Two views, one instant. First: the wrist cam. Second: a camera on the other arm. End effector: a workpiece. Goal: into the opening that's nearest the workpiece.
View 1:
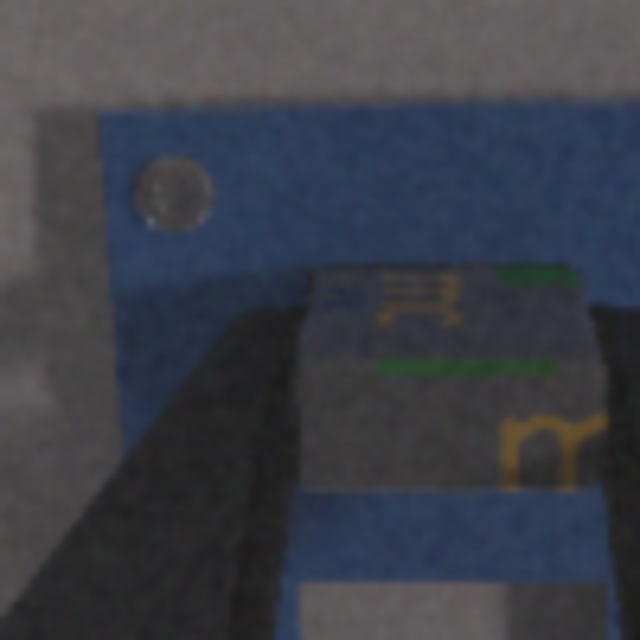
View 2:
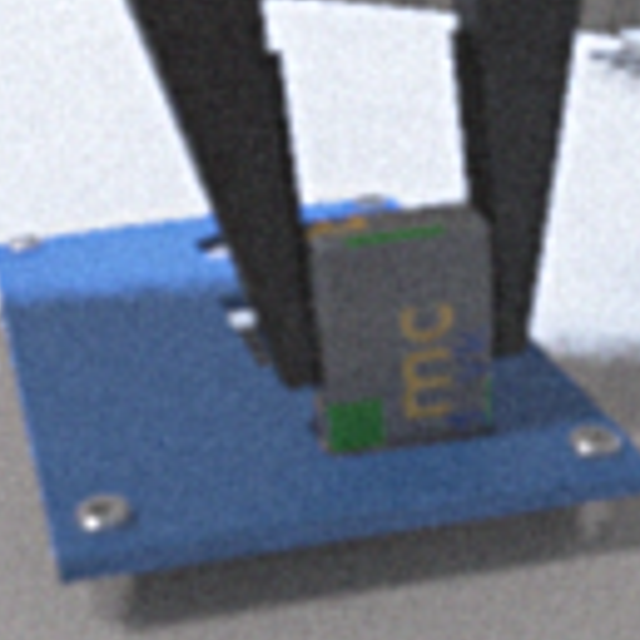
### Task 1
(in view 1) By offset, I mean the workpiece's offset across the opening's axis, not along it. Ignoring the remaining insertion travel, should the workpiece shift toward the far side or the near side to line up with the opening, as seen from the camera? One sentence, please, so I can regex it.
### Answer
It should shift toward the far side.
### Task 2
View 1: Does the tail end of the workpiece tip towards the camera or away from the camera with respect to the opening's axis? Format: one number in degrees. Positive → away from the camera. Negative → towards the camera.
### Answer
-1
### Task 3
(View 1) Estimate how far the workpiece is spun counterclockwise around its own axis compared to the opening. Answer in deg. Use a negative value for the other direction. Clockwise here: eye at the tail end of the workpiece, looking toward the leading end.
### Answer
-1
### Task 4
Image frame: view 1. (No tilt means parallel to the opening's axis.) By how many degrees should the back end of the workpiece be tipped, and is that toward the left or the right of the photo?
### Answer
3°, toward the left.
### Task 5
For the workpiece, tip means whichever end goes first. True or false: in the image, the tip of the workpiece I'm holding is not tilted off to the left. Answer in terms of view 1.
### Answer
False
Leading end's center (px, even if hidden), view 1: (448, 320)
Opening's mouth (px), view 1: (444, 330)
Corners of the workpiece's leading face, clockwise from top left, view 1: (326, 272), (569, 272), (568, 367), (327, 367)
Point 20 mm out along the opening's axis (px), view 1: (425, 419)
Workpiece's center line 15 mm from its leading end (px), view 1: (448, 382)
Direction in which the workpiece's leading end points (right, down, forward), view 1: [0.00, -0.29, 0.96]
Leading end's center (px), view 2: (402, 426)
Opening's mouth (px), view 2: (402, 426)
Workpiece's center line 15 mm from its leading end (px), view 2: (398, 301)
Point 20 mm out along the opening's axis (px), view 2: (406, 257)
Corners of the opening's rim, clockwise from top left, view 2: (304, 418), (471, 397), (503, 436), (328, 459)
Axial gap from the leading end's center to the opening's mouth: 0.6 mm
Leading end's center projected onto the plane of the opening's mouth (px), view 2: (402, 430)
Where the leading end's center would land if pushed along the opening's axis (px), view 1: (448, 317)
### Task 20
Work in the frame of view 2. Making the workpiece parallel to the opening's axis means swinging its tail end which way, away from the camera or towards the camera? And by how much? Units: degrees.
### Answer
1° away
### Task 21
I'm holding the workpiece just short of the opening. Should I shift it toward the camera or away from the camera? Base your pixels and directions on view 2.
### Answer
I should shift it away from the camera.
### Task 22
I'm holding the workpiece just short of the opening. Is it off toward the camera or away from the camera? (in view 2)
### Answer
It's off toward the camera.
